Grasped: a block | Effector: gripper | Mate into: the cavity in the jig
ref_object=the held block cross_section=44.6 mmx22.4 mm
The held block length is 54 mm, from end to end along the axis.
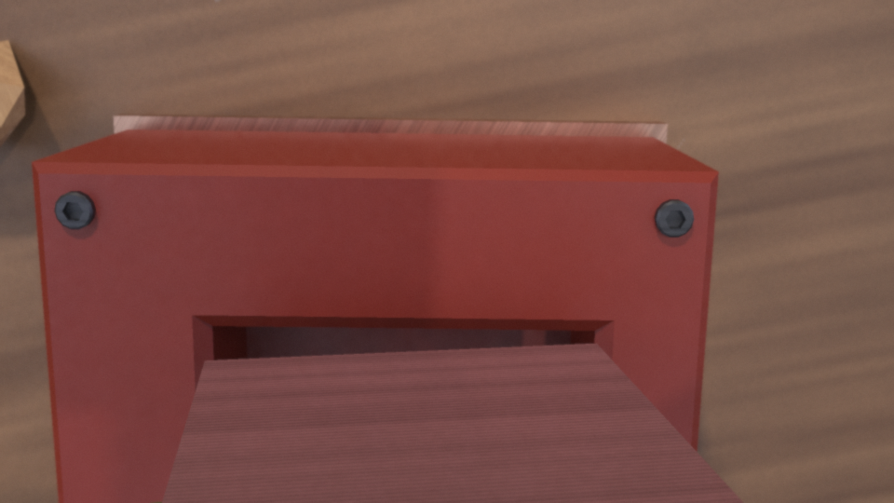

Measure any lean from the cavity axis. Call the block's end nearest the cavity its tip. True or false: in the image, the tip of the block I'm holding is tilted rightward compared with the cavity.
False
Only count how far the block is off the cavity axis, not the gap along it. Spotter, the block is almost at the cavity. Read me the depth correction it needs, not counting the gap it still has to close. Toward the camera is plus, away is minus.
-3.2 mm
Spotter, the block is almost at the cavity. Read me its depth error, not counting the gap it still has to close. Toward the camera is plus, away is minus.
+3.2 mm
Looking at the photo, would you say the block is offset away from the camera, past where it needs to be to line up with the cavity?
No
